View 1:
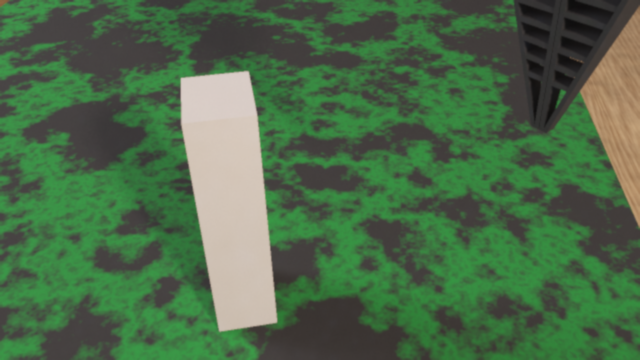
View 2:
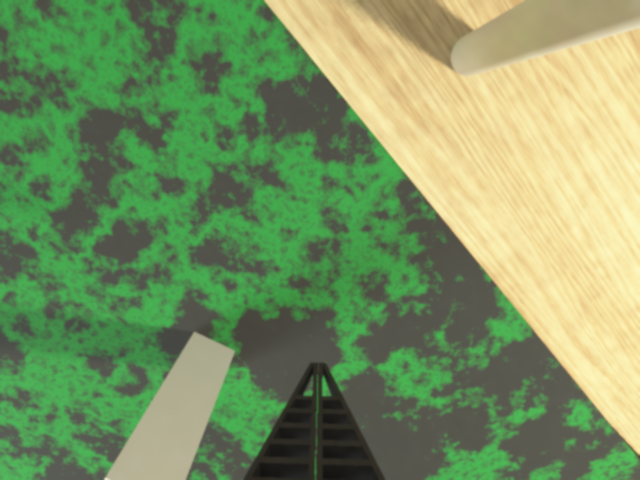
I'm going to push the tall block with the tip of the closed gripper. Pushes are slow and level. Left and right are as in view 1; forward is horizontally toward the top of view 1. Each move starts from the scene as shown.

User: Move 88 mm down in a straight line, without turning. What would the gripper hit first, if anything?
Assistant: Nothing

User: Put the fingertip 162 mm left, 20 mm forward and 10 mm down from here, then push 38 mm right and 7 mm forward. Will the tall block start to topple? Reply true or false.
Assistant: true

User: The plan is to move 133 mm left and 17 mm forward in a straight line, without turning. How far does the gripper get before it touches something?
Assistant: About 107 mm
